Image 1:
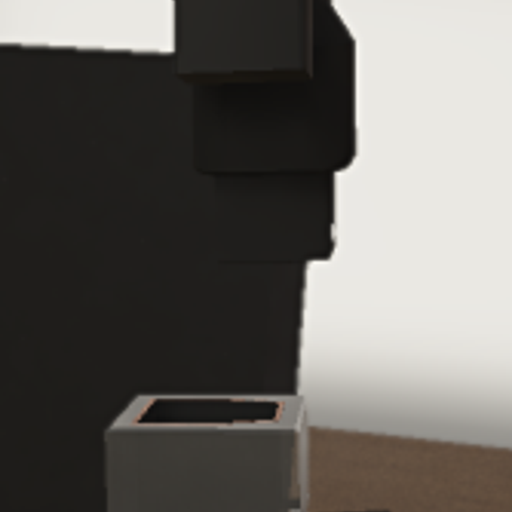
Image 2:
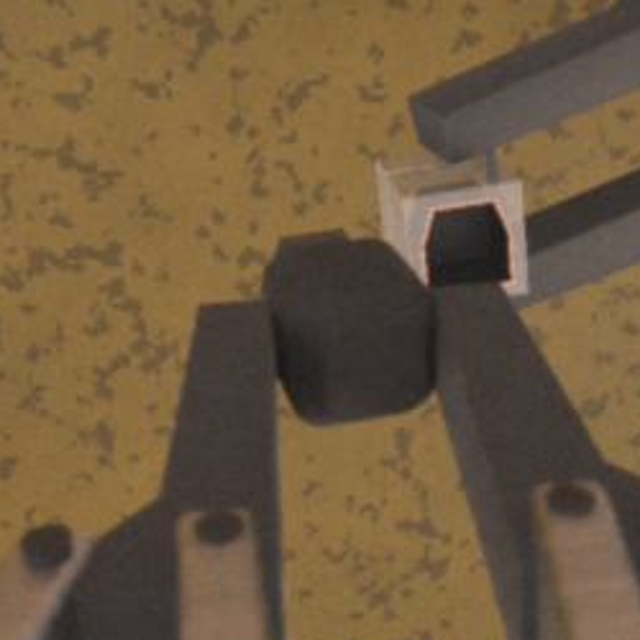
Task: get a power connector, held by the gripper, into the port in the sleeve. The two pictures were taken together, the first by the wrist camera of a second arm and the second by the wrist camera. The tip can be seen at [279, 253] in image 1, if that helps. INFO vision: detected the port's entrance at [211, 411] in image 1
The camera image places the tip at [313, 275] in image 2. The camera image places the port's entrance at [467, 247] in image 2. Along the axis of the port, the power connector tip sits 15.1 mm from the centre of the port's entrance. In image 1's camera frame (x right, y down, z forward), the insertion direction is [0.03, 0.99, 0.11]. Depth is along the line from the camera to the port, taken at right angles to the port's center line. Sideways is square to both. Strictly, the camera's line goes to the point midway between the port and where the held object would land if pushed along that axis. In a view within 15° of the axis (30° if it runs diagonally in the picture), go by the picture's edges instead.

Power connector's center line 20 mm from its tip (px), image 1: [274, 94]
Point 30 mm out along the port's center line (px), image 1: [204, 137]
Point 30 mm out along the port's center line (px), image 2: [523, 326]
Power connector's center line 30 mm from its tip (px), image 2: [371, 365]
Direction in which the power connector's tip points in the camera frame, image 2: [-0.24, -0.26, 0.93]
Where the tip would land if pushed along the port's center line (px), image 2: [299, 238]
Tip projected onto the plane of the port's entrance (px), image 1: [281, 371]

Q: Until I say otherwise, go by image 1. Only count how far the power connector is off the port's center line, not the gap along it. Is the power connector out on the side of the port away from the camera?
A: Yes

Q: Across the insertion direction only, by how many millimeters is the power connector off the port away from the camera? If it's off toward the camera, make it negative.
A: +26 mm

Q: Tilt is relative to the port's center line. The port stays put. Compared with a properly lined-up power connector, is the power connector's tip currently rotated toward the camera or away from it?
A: The tip is rotated 6° away from the camera.

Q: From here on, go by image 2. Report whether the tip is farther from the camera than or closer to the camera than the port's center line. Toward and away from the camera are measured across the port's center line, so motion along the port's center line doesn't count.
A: Closer

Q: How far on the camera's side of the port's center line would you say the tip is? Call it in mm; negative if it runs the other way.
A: +15
